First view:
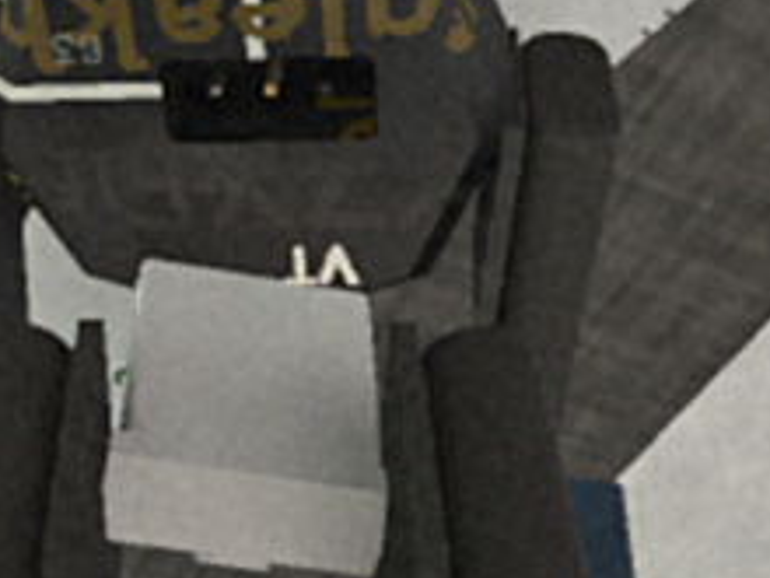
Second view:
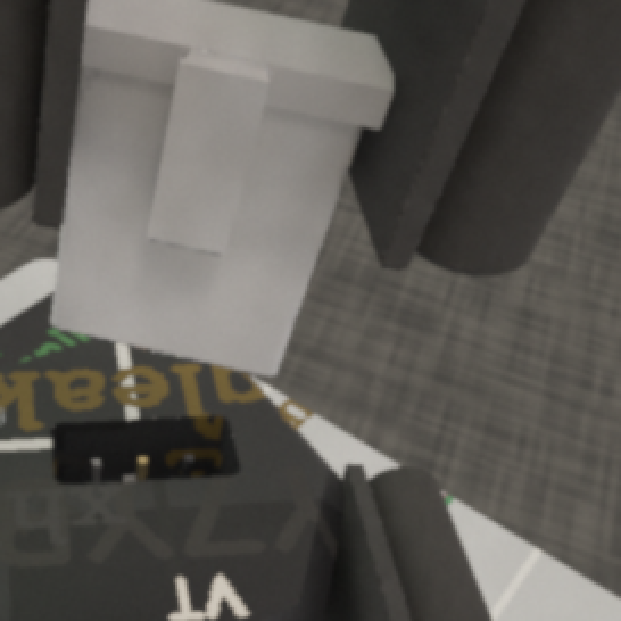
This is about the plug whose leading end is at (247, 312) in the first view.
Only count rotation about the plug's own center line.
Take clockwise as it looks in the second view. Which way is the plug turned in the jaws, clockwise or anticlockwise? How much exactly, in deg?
11° clockwise
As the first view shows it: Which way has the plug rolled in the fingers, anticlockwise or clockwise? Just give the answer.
Clockwise
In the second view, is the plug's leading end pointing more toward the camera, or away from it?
Away
